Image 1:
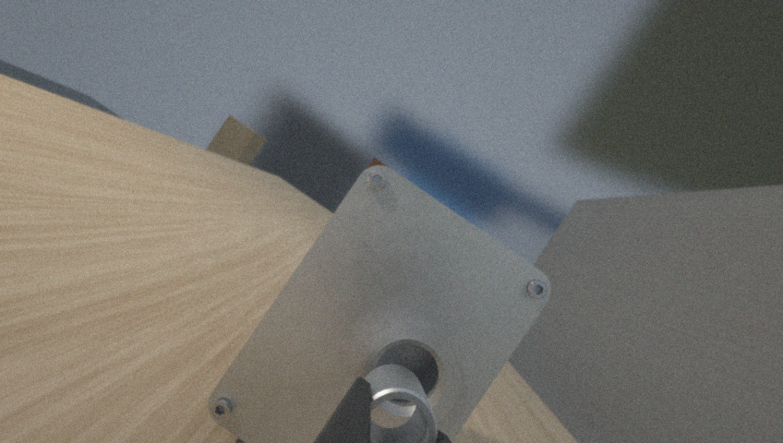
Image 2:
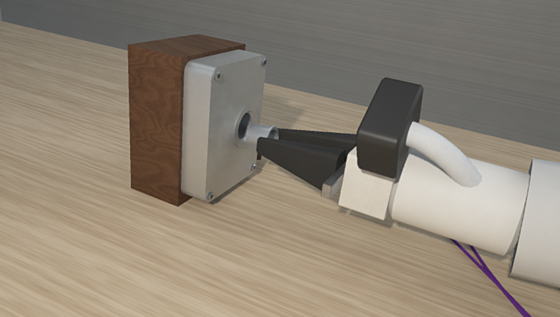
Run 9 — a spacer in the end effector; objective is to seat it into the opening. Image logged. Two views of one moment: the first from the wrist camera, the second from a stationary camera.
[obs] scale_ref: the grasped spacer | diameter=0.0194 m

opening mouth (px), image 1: (407, 378)
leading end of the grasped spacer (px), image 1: (390, 399)
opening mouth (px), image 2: (246, 126)
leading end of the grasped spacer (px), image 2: (252, 136)
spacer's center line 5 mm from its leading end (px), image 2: (258, 137)
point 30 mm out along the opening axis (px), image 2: (282, 137)
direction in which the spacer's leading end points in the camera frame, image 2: [-0.89, -0.13, 0.44]
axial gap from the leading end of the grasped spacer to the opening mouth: 7 mm
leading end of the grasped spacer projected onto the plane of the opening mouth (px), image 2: (244, 133)
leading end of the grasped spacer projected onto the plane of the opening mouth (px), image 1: (390, 386)

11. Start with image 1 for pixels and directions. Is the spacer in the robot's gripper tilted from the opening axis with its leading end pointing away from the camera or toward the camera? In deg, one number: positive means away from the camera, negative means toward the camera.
8

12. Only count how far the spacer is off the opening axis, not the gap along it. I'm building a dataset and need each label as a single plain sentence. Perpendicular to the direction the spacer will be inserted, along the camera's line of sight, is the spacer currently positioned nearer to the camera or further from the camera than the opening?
It is positioned further from the camera.

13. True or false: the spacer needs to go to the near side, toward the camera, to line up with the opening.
True

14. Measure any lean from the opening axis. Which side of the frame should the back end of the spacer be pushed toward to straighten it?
Left
